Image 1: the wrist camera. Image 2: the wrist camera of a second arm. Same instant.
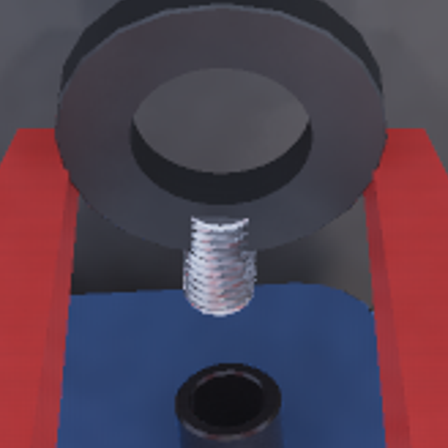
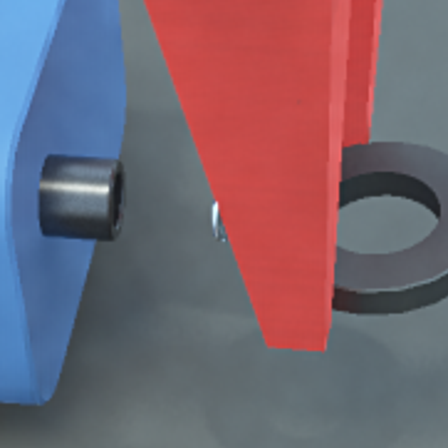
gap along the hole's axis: 15.0 mm
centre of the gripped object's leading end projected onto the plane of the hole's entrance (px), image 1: [228, 388]

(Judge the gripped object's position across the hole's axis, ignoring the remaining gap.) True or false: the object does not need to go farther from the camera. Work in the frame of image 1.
True

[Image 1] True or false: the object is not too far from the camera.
False
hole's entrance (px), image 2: [118, 200]

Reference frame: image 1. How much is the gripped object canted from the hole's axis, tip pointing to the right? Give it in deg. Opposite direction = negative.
-4.4

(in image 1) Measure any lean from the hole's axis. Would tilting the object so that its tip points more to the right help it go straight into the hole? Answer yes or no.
yes
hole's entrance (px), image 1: [227, 398]
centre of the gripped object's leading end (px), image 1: [218, 290]
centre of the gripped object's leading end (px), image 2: [218, 215]
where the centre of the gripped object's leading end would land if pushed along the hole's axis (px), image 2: [118, 208]
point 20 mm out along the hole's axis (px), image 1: [214, 265]
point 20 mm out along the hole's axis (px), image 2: [251, 210]
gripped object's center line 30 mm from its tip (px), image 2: [417, 226]

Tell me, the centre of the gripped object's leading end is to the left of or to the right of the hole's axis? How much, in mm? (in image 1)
right, 0.2 mm

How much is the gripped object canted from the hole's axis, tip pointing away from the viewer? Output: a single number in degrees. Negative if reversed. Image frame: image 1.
6.2
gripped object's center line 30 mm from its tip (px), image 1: [221, 79]
